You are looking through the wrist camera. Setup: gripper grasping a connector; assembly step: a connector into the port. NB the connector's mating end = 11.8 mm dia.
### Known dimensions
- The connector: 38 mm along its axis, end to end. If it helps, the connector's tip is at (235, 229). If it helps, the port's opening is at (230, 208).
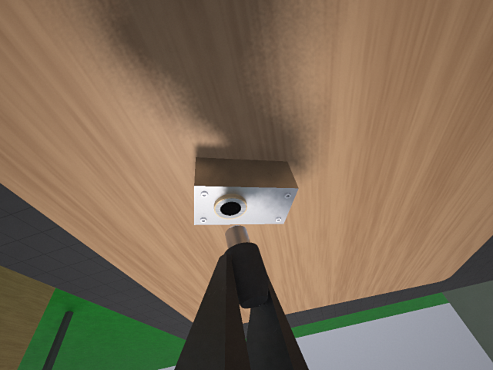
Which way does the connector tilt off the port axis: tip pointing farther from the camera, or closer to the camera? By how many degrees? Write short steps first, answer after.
Tip at (235, 229)
30 mm back along its center line: (249, 284)
If it were straight, that would be at (241, 286)
The difference has a component of 0.0 px closer to the camera
At about 0.95 px/mm, that's 0.0 / 0.95 = 0.0 mm
Its rear end leans asin(0.0 / 30) = 0° that way
Answer: 0°
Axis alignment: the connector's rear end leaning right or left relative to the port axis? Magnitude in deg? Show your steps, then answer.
Tip at (235, 229)
30 mm back along its center line: (249, 284)
If it were straight, that would be at (241, 286)
The difference has a component of 8.4 px right
At about 2.28 px/mm, that's 8.4 / 2.28 = 3.7 mm
Its rear end leans asin(3.7 / 30) = 7° that way, so its tip points left
Answer: right, 7°
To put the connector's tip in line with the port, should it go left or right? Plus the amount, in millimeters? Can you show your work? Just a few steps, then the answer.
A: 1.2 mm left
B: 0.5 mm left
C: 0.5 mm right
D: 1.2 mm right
Tip at (235, 229), port at (230, 208)
Gap along the axis ≈ 15.8 mm
Pushed straight in, it lands at (232, 207)
Its miss has a component of 2.0 px right
Scale that way ≈ 1.72 px/mm
Offset = 2.0 / 1.72 = 1.2 mm
Answer: A
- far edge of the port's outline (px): (231, 215)
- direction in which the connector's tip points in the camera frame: [-0.25, -0.67, 0.70]
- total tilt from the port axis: 7°
